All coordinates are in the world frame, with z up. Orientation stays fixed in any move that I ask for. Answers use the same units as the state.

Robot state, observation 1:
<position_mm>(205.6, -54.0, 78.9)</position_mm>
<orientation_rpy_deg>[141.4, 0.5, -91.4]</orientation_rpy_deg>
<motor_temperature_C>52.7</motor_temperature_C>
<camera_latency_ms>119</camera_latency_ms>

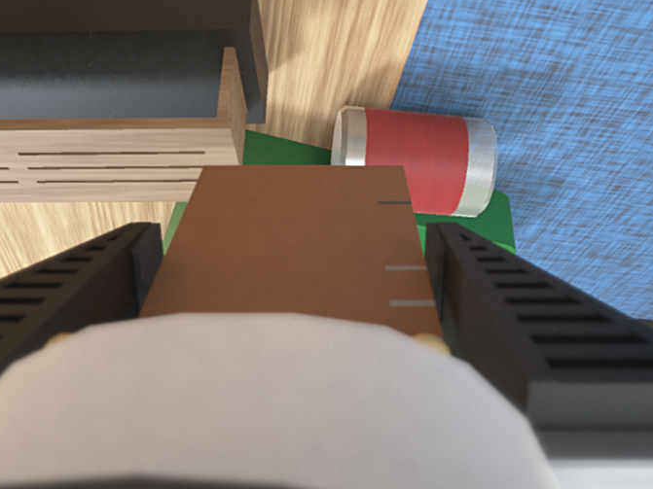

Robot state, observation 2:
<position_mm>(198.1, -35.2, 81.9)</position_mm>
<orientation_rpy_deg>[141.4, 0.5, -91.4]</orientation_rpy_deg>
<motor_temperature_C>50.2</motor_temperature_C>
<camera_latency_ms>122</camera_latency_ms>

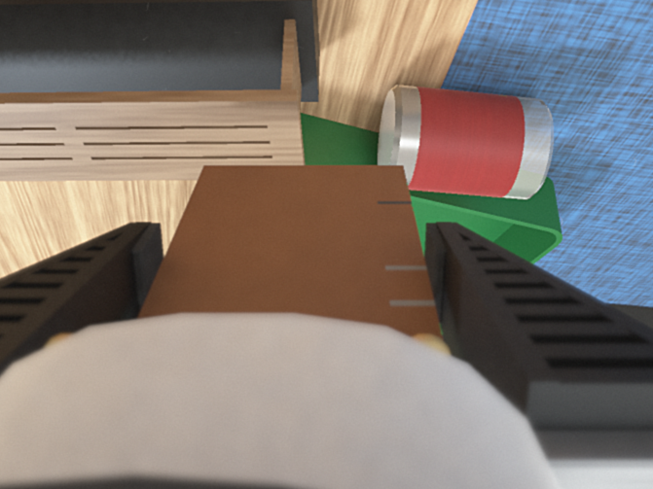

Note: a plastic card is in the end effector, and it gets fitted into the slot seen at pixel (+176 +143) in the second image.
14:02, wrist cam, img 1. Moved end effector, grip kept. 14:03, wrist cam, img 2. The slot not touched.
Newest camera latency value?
122 ms
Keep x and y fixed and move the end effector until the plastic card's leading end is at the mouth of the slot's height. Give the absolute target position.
(198.1, -35.2, 68.2)
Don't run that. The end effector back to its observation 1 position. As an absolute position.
(205.6, -54.0, 78.9)
